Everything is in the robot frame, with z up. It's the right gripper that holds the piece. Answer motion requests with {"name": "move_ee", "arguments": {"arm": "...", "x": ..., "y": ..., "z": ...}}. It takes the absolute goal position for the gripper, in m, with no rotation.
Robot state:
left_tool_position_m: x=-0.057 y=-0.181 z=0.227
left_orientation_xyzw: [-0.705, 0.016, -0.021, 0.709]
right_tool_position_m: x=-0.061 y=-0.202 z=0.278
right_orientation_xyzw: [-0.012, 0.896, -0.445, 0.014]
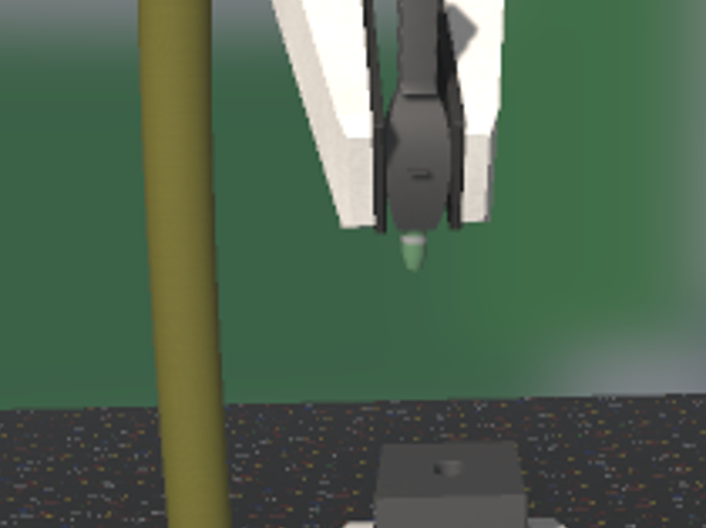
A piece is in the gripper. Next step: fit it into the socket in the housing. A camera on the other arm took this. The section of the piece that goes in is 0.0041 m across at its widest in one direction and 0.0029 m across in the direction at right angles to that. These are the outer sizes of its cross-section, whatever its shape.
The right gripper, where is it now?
x=-0.061 y=-0.202 z=0.278

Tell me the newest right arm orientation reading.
[-0.012, 0.896, -0.445, 0.014]

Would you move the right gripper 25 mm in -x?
{"name": "move_ee", "arguments": {"arm": "right", "x": -0.086, "y": -0.202, "z": 0.278}}
